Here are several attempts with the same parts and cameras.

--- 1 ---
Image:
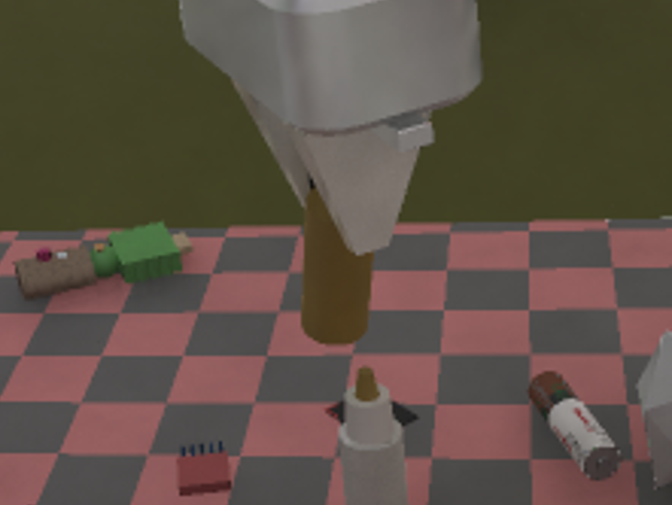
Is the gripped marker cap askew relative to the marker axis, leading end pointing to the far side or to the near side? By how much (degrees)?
14 deg to the far side
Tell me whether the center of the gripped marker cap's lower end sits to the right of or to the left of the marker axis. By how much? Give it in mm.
7.8 mm left
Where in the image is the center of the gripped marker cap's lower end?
(334, 322)

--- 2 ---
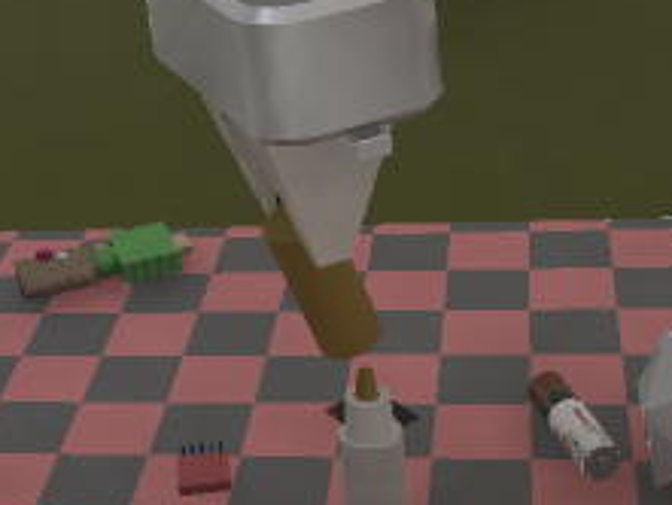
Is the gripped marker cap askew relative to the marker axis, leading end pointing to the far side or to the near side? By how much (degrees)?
10 deg to the far side
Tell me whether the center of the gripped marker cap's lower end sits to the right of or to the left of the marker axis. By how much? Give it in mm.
3.4 mm left
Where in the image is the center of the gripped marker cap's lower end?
(350, 336)

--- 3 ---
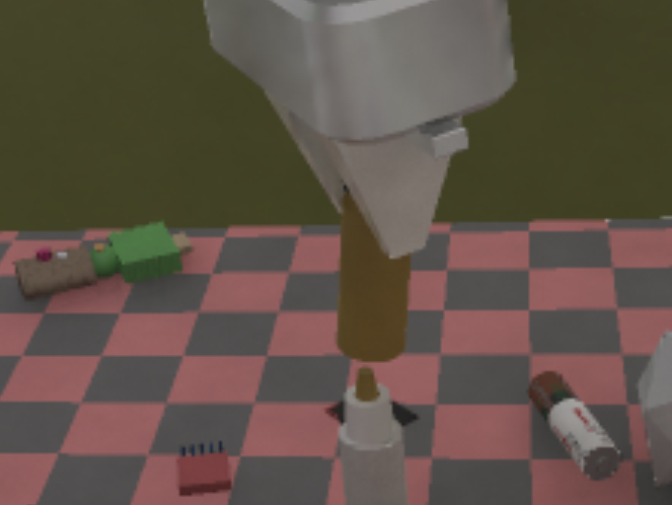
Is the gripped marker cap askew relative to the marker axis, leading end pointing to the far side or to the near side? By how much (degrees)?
1 deg to the far side
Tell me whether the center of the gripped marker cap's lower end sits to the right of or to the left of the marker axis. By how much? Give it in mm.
2.4 mm right
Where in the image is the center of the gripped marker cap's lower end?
(370, 344)

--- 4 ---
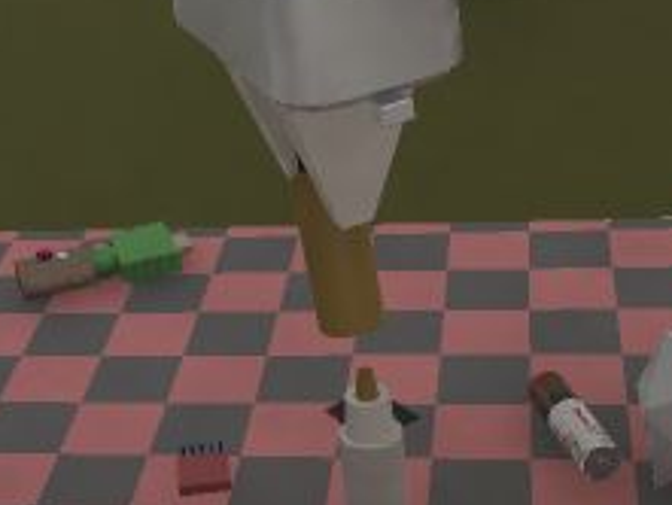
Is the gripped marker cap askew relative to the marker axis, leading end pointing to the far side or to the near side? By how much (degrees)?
11 deg to the near side
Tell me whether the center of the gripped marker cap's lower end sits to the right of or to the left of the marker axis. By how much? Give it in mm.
2.5 mm left
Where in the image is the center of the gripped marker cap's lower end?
(352, 325)

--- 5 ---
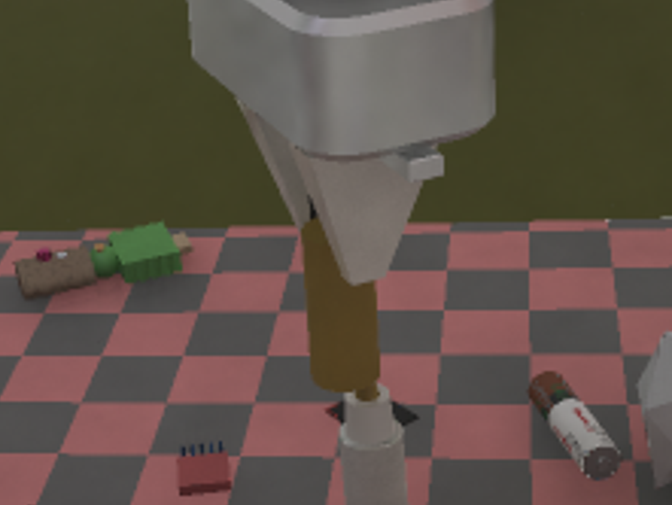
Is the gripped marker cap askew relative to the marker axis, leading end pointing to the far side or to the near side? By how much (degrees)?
1 deg to the near side
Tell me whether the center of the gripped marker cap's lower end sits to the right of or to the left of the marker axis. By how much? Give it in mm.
5.8 mm left
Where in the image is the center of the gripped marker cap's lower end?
(345, 374)

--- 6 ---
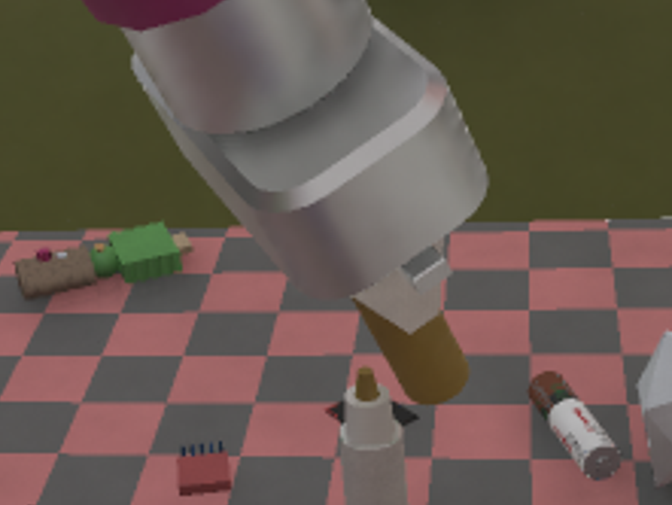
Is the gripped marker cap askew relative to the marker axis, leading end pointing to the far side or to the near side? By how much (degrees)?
17 deg to the far side
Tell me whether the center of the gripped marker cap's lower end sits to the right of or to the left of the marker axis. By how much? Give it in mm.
20.8 mm right
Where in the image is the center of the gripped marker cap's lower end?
(436, 377)

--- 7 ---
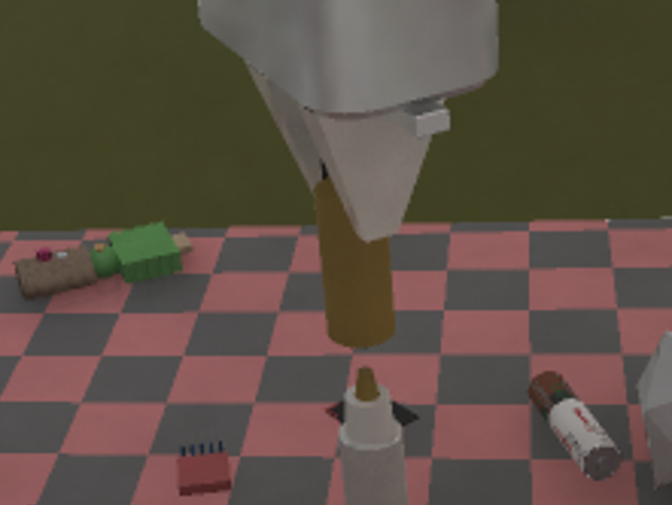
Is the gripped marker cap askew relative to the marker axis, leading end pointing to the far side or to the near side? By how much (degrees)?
0 deg
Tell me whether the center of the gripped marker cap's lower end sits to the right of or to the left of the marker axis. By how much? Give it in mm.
0.0 mm
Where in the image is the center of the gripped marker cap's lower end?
(361, 330)

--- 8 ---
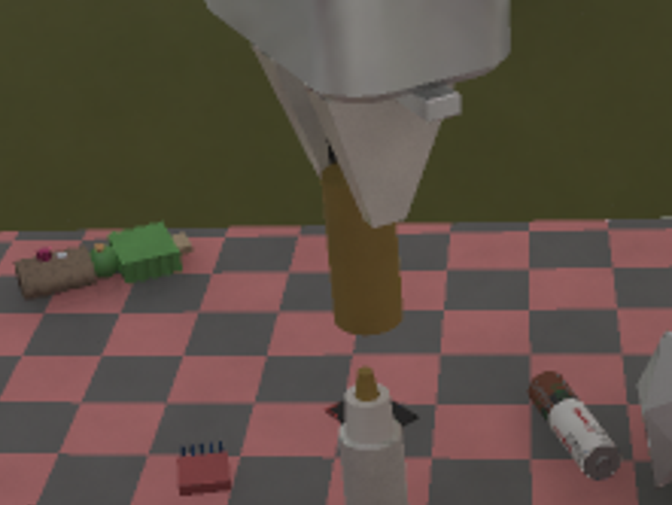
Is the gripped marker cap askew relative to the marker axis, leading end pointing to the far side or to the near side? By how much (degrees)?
0 deg
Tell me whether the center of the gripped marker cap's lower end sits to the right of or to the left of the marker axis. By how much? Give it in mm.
2.4 mm right
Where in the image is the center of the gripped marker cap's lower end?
(368, 318)
